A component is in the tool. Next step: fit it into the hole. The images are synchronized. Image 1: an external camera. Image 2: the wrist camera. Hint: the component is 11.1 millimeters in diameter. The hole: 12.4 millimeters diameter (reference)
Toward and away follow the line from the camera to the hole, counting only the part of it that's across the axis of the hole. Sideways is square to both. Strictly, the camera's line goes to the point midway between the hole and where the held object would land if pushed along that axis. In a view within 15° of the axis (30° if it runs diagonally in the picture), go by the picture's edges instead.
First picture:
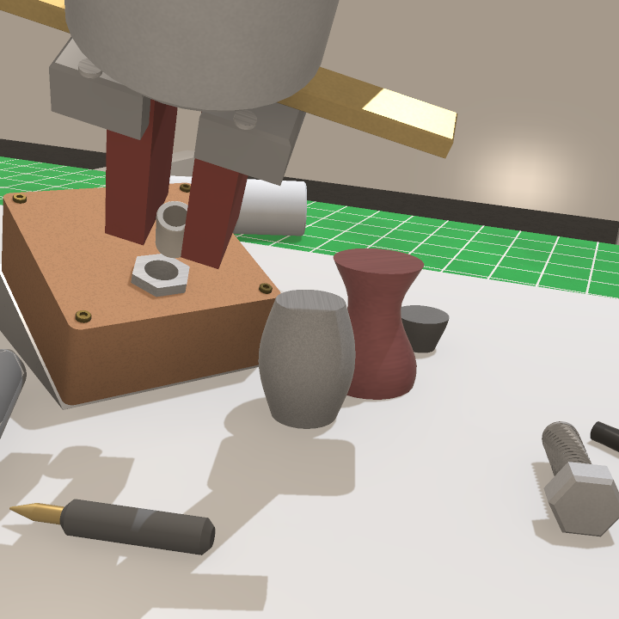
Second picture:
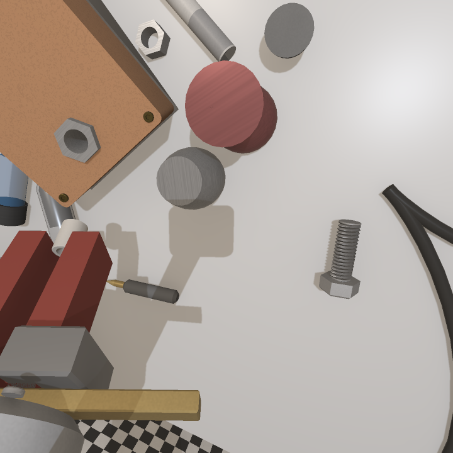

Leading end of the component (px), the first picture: (173, 242)
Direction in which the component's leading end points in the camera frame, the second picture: [0.01, -0.80, 0.59]
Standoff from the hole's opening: 3.4 cm
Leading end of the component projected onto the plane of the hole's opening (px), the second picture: (103, 197)
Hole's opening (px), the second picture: (76, 141)
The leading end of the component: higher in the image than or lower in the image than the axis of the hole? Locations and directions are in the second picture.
Lower
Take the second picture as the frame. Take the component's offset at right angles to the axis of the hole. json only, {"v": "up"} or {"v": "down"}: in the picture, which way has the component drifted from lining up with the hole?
{"v": "down"}
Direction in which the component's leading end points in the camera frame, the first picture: [-0.20, 0.47, 0.86]
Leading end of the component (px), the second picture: (75, 226)
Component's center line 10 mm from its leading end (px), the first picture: (175, 224)
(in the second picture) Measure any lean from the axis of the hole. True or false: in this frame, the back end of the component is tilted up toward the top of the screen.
False
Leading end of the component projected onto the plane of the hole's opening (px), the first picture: (158, 326)
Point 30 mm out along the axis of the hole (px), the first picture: (173, 199)
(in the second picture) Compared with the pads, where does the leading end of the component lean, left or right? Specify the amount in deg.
Hard to tell from this view: probably between 20 degrees left and 25 degrees right. A closer look or another angle would help.
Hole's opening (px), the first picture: (161, 270)
